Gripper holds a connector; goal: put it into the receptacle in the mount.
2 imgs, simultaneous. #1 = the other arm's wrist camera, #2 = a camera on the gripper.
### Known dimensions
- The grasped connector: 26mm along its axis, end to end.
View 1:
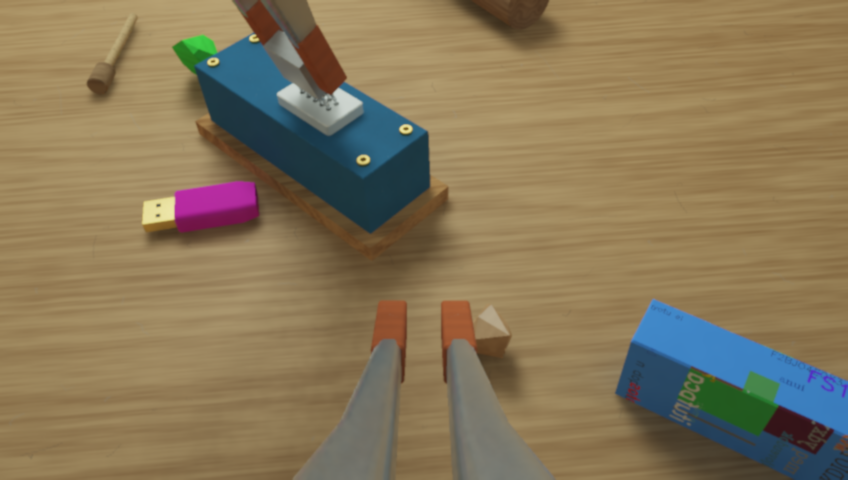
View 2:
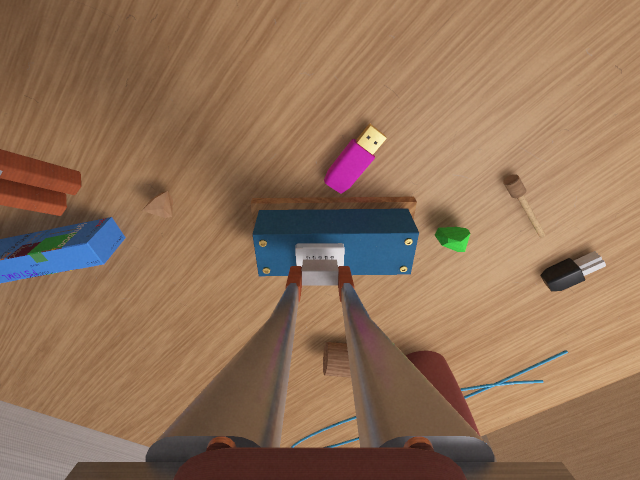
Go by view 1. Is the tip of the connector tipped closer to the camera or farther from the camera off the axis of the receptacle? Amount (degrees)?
12° farther
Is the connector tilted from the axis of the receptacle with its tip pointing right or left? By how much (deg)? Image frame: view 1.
15° right
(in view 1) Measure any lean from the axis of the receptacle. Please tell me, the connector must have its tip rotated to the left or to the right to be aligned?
To the left.
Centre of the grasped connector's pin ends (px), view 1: (318, 95)
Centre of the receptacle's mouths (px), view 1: (319, 97)
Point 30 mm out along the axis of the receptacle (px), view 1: (306, 24)
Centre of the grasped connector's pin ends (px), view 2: (319, 261)
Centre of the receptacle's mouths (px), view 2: (320, 259)
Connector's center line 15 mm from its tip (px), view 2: (319, 270)
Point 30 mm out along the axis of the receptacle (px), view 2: (320, 297)
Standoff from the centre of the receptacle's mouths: 0.1 cm
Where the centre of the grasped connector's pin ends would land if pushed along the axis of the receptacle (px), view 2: (319, 259)
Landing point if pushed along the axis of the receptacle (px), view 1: (319, 97)
